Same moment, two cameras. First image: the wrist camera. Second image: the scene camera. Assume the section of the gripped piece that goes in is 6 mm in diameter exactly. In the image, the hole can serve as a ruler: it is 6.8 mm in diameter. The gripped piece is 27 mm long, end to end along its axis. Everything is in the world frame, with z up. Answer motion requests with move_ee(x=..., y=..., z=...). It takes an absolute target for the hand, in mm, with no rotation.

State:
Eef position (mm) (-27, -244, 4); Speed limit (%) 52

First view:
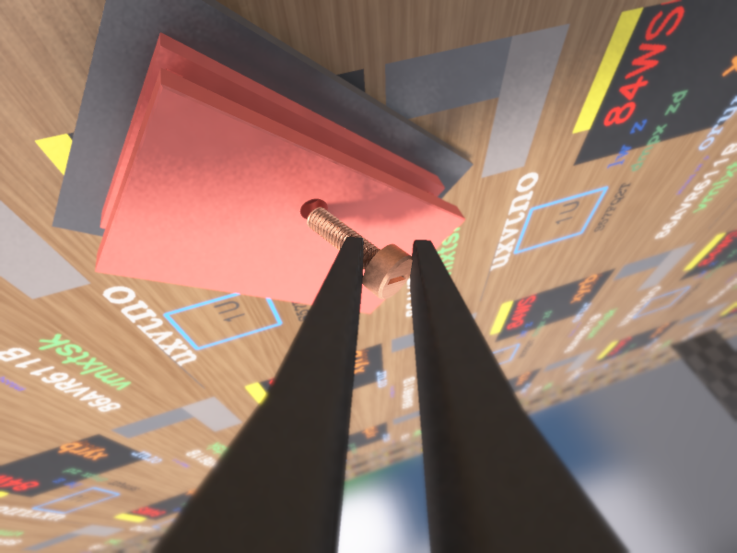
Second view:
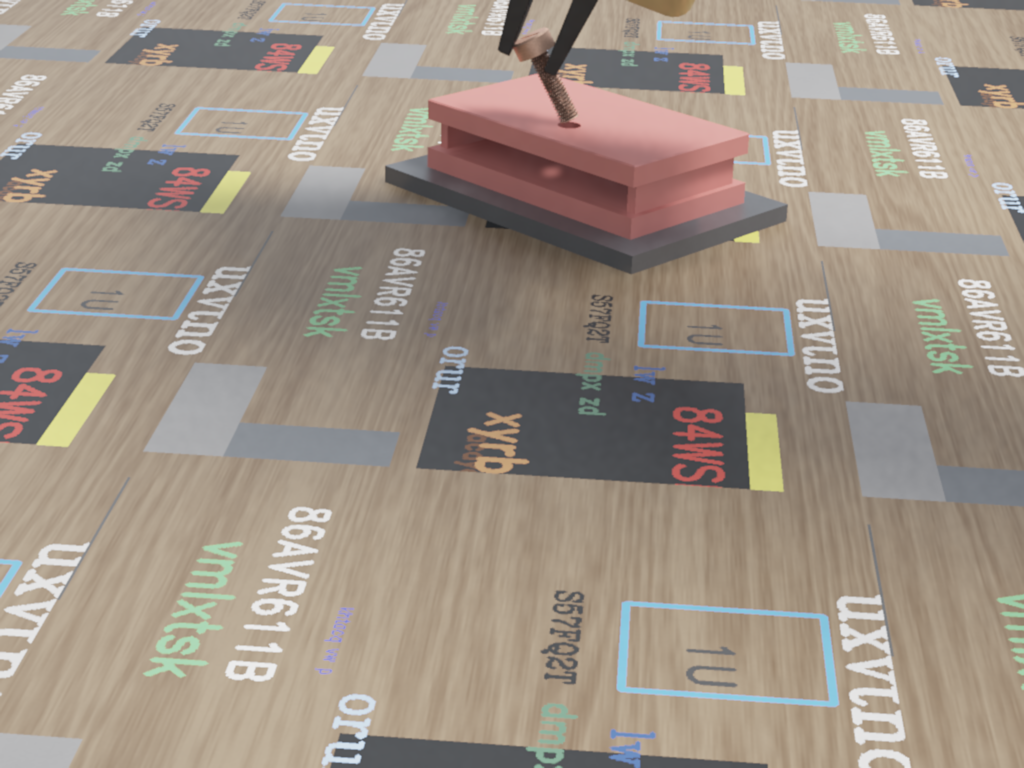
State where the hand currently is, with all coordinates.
(-27, -244, 4)

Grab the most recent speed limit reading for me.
52%
